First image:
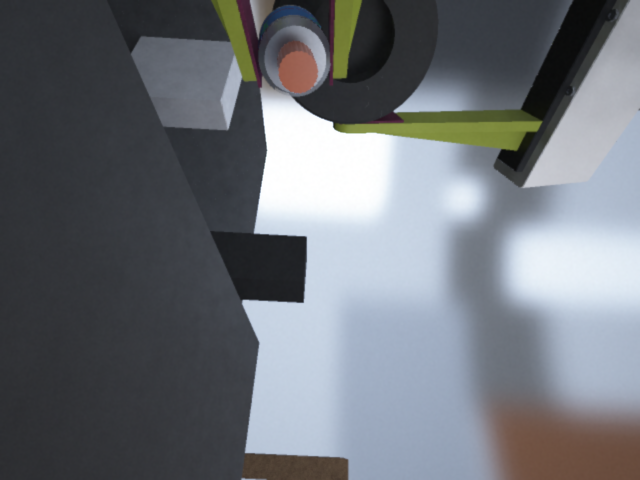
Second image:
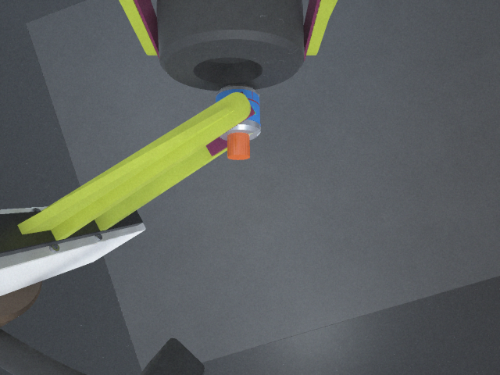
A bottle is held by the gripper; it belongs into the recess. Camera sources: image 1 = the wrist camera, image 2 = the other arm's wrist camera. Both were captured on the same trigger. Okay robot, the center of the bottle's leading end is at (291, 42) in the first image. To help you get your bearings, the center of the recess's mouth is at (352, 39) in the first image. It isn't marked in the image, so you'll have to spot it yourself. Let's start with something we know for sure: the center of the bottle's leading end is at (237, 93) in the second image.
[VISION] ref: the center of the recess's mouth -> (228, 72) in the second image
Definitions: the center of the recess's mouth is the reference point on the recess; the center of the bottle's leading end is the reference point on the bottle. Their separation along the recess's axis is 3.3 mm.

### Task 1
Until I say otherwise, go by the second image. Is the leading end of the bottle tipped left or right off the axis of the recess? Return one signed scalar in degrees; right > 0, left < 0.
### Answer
+1
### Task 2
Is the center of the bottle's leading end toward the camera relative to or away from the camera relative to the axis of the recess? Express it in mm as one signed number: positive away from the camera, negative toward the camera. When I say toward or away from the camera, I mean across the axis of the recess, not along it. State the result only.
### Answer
+23
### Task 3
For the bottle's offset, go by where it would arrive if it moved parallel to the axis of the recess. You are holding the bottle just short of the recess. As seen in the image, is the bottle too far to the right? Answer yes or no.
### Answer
Yes
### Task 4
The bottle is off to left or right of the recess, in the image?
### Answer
Right
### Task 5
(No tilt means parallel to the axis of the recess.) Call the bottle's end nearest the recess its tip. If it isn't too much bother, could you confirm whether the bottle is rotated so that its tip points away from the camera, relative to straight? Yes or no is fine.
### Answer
Yes
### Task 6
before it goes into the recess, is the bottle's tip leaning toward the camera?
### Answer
no
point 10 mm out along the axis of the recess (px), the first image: (352, 45)
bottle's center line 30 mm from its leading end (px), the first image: (296, 66)
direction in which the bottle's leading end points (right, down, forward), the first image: [-0.12, -0.68, 0.72]
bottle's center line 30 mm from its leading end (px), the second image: (238, 145)
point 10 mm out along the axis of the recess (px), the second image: (229, 93)
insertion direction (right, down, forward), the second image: [-0.04, -1.00, -0.06]
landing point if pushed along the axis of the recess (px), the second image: (237, 87)
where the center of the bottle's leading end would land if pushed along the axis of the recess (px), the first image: (292, 40)
